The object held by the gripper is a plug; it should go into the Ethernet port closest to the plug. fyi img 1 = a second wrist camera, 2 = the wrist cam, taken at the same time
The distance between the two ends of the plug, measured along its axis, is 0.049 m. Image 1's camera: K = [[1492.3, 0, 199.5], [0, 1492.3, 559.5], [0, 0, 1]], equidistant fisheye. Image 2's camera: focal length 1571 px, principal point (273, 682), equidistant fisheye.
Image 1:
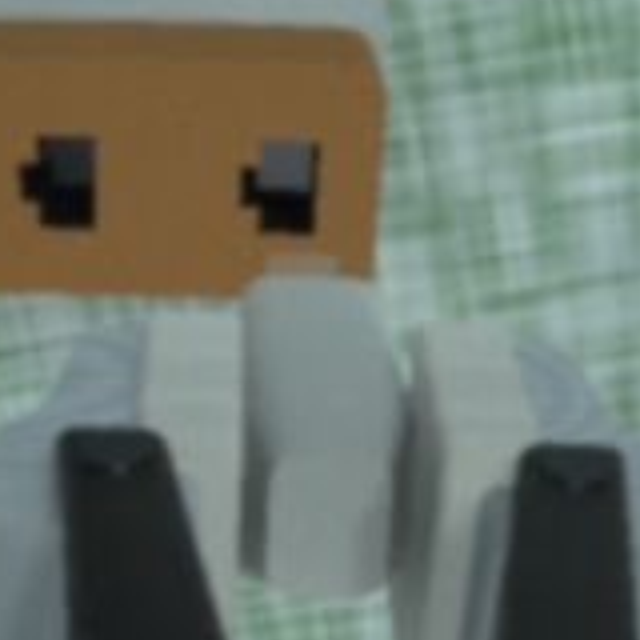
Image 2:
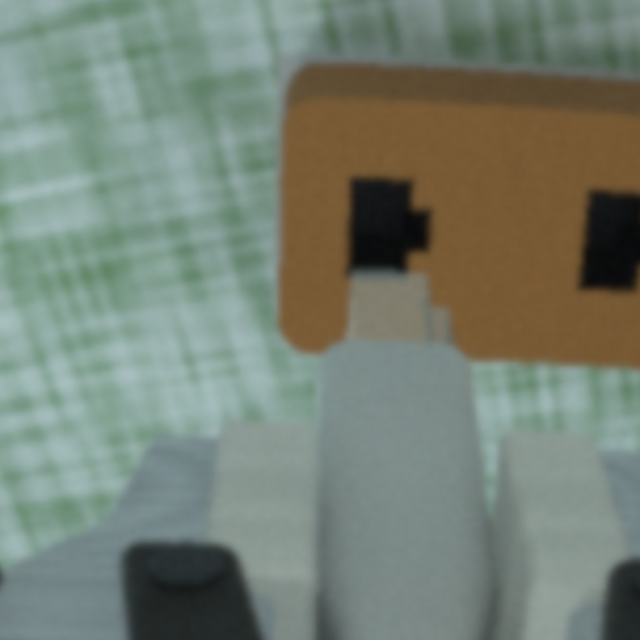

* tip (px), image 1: (300, 310)
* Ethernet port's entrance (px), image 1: (288, 188)
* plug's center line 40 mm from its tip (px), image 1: (321, 476)
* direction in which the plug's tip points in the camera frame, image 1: [0.02, -0.46, 0.89]
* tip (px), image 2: (385, 326)
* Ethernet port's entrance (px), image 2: (379, 229)
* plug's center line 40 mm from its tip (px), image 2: (399, 621)
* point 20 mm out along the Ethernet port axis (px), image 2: (386, 297)
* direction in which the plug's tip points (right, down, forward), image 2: [0.03, -0.70, 0.72]
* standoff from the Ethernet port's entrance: 30.0 mm
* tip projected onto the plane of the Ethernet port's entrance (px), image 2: (375, 219)
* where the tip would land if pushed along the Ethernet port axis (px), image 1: (292, 197)
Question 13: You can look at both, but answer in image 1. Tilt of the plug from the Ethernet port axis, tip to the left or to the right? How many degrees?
left, 1°
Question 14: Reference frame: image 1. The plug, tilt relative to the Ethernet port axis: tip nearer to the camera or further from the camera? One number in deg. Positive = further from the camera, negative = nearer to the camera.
8
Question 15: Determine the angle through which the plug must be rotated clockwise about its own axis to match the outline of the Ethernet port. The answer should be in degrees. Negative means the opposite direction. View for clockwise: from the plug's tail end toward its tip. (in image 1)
0
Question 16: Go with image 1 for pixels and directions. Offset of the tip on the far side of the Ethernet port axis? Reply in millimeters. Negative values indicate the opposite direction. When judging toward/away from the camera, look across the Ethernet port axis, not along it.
1.1
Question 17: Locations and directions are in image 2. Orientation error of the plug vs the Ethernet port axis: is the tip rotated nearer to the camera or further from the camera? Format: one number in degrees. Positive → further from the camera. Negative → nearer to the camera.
-8
